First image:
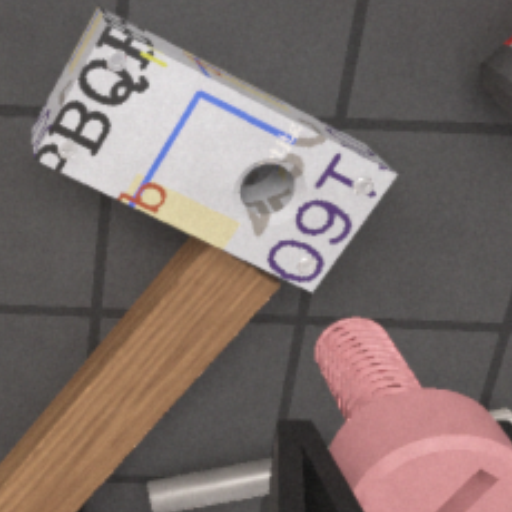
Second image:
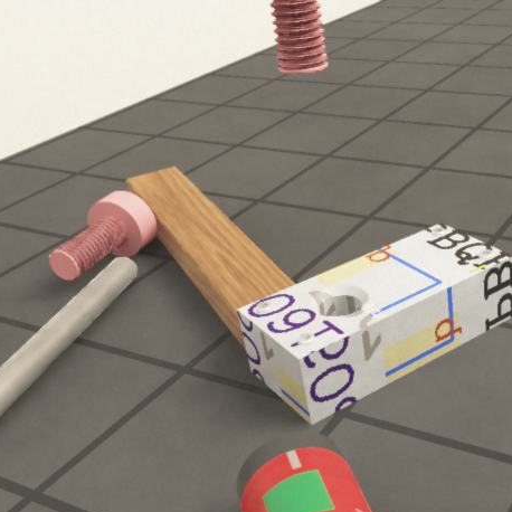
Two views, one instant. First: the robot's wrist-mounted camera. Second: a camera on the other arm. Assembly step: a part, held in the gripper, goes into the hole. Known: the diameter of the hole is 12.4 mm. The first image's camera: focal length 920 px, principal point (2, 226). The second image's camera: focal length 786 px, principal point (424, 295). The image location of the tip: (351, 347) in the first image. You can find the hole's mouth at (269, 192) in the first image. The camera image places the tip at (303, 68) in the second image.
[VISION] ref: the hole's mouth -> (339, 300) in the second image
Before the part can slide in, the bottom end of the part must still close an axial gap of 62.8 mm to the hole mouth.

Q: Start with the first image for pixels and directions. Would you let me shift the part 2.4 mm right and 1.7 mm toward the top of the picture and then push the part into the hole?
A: No. Tilt the part's back end 2° right, pivoting on its tip. Then make that move, and slide it straight in.
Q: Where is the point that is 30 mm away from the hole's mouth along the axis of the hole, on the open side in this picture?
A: (308, 250)
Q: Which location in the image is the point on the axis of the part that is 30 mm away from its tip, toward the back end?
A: (418, 468)
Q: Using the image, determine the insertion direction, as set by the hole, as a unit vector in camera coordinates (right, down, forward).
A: [0.01, -0.41, 0.91]
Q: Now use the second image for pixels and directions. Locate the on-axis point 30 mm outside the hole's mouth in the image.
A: (324, 200)
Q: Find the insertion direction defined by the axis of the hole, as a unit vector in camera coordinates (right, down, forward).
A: [0.07, 0.86, 0.51]
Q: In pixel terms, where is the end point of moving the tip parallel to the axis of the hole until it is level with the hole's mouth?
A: (338, 295)
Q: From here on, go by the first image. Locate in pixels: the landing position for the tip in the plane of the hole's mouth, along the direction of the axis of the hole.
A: (258, 199)
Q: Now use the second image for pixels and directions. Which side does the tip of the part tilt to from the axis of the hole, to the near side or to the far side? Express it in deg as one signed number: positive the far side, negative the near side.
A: -2
